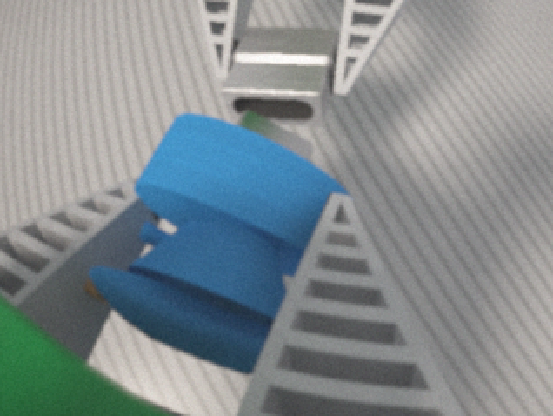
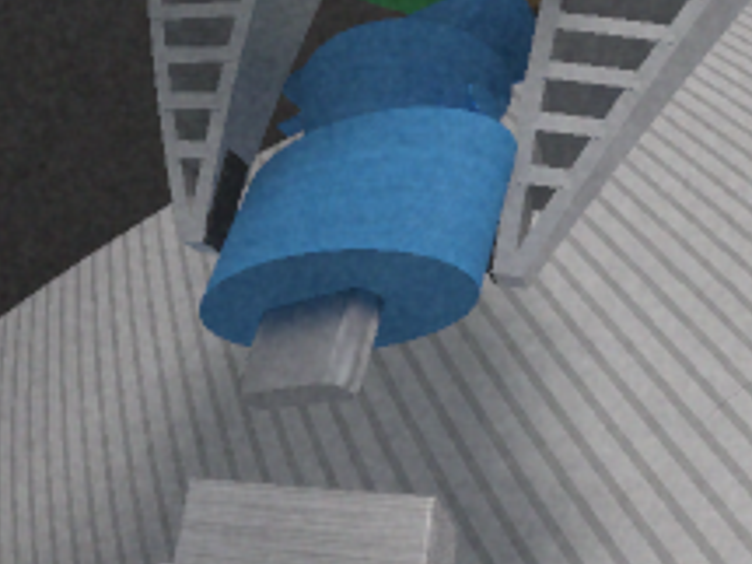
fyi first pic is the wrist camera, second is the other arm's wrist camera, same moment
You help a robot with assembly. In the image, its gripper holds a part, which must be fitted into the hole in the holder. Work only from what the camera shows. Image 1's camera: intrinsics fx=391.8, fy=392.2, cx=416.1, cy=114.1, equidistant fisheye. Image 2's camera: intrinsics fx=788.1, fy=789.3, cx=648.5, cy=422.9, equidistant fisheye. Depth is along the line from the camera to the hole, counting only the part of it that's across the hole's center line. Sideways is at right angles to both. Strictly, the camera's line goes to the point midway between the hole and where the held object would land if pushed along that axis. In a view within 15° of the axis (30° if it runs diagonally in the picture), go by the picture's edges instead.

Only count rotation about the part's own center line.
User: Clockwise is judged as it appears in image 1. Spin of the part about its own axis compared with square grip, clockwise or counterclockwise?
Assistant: clockwise
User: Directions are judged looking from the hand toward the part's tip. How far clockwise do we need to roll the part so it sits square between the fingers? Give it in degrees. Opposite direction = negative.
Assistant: -30.5
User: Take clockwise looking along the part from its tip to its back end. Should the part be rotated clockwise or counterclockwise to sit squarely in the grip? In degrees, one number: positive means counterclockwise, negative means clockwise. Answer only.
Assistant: -30.5
